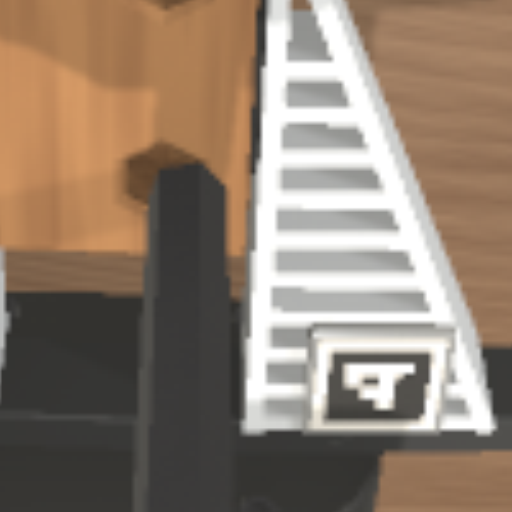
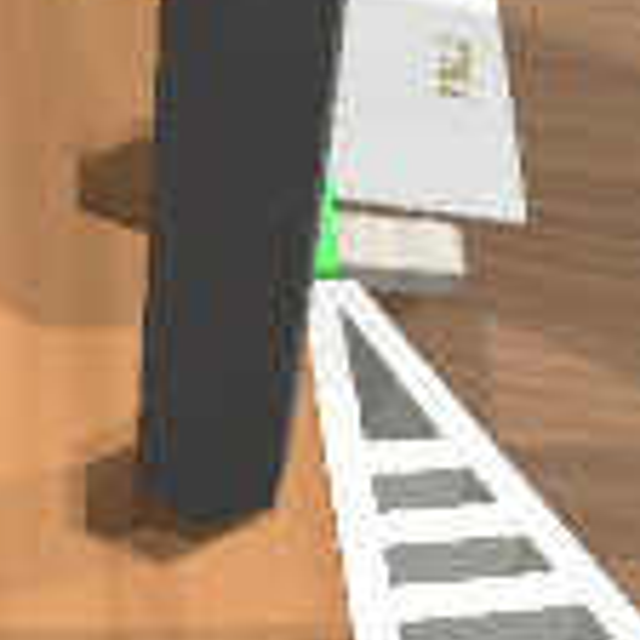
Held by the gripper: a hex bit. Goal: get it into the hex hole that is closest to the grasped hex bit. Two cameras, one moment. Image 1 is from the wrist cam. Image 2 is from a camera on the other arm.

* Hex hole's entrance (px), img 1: [161, 183]
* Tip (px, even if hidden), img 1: [187, 190]
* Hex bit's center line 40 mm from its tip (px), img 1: [183, 465]
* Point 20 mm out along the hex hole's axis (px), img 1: [156, 306]
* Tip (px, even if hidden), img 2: [212, 472]
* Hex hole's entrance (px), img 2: [159, 485]
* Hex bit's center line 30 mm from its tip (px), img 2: [251, 42]
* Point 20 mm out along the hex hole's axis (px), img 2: [176, 227]
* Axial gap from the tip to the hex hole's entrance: 1.1 mm
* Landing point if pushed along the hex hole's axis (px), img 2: [211, 484]
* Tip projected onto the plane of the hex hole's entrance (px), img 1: [187, 184]
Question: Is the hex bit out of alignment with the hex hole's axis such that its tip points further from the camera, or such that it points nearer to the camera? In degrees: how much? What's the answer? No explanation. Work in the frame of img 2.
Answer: 0.0°
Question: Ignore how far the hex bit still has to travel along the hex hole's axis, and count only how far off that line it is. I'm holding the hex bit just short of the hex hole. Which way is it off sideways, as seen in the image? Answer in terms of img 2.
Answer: Right.
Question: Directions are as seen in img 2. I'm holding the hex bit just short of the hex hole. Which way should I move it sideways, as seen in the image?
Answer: Left.
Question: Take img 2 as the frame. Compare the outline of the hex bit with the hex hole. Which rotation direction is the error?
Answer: Clockwise
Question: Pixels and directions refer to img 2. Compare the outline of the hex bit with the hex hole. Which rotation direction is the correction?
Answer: Counterclockwise
